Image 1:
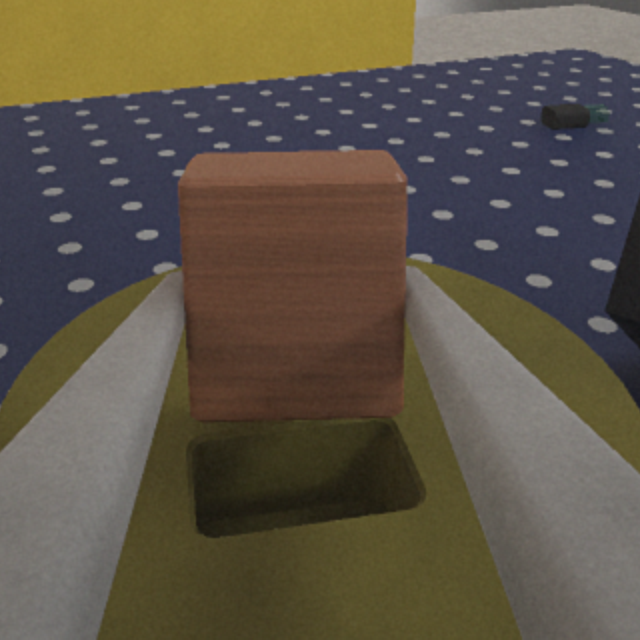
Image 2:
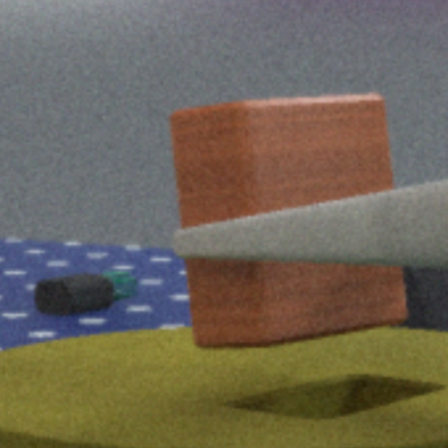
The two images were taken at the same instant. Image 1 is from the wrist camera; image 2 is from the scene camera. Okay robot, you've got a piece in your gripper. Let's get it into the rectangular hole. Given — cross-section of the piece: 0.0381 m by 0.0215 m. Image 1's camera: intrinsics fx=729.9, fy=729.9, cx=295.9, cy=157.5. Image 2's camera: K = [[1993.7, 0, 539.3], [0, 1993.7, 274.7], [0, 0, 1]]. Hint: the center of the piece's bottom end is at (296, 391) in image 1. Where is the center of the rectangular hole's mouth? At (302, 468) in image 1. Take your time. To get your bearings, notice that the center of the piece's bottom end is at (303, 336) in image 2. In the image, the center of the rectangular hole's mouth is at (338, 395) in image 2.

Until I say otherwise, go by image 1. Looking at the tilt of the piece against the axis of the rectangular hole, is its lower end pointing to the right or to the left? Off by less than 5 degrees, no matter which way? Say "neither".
neither
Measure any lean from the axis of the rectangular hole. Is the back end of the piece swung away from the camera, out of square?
Yes
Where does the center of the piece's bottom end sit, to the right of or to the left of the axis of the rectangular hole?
Left
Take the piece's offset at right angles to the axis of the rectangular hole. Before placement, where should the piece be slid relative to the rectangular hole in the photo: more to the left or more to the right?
It should be slid more to the right.
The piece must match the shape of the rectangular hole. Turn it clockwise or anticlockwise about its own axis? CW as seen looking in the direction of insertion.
Anticlockwise
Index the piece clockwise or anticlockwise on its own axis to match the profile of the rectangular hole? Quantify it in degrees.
Anticlockwise, 9 degrees
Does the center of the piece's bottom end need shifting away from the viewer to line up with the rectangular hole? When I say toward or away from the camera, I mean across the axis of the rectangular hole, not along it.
No
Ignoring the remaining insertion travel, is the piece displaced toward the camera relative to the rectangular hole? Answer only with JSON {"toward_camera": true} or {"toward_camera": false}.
{"toward_camera": false}
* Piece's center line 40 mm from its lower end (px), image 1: (292, 187)
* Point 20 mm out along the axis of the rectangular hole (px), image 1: (302, 378)
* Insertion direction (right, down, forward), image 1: [0.00, 0.94, 0.35]
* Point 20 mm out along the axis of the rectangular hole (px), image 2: (338, 289)
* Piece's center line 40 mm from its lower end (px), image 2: (280, 125)
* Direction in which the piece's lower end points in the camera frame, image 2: [0.10, 0.99, 0.05]
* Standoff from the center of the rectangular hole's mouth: 10 mm
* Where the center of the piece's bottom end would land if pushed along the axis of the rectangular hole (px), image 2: (303, 389)
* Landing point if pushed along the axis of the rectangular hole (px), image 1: (295, 435)
